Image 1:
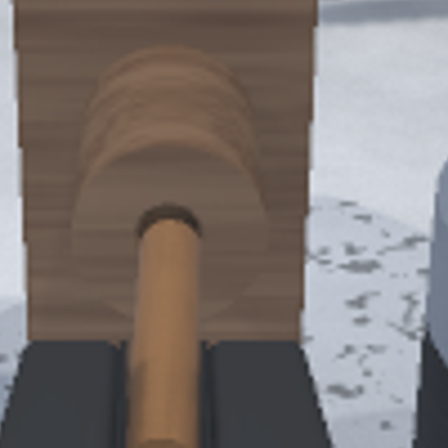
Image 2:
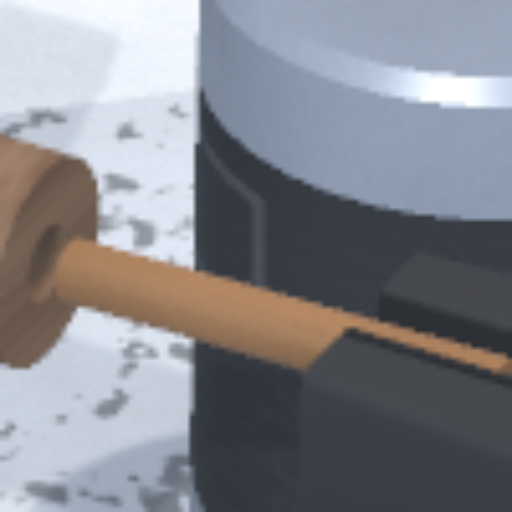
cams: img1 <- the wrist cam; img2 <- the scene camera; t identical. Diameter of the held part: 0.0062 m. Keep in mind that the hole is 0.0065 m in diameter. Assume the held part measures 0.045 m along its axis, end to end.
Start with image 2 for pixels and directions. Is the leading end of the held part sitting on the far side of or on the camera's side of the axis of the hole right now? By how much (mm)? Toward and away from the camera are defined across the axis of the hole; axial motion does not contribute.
0 mm

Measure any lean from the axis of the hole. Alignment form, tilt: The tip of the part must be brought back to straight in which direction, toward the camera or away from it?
The tip must be brought back 2° toward the camera.

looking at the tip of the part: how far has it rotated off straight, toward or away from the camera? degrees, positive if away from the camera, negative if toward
+2°

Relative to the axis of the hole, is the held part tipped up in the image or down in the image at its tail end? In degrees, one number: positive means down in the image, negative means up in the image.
-1
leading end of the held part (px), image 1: [170, 248]
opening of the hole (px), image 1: [169, 237]
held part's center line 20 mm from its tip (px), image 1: [166, 333]
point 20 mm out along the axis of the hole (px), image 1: [170, 328]
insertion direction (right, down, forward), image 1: [0.00, -0.52, 0.85]
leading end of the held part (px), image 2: [71, 270]
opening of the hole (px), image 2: [47, 262]
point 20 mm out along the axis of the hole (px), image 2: [236, 321]
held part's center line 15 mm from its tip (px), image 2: [212, 309]
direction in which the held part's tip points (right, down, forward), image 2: [-0.84, -0.18, 0.51]
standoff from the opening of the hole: 3 mm
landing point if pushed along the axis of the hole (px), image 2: [47, 262]
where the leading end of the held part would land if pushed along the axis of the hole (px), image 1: [169, 237]
